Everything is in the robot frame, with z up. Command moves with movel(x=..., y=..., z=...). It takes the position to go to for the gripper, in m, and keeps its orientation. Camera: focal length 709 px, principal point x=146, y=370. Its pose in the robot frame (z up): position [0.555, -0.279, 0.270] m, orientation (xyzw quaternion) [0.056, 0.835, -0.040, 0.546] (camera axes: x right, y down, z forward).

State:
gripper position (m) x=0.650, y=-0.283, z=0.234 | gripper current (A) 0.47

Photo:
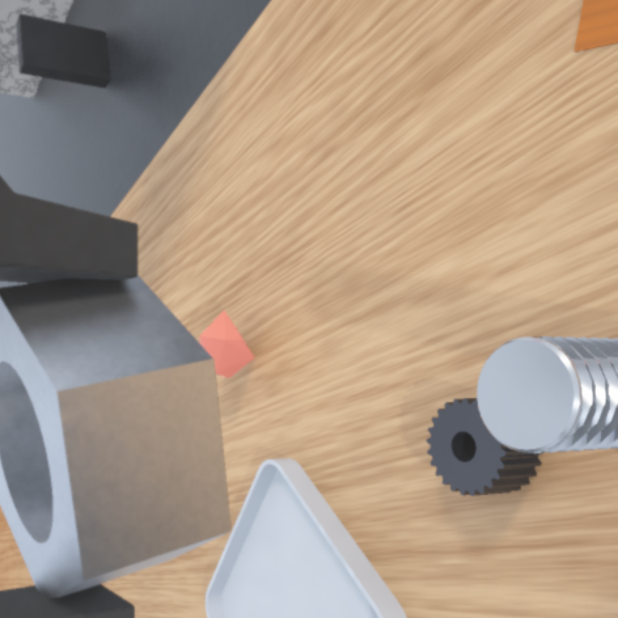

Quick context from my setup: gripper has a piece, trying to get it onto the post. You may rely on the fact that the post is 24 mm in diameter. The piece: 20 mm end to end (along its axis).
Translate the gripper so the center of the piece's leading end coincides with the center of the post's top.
movel(x=0.654, y=-0.286, z=0.152)

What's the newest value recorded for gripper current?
0.47 A

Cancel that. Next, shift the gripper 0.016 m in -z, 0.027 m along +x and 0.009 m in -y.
movel(x=0.677, y=-0.292, z=0.218)
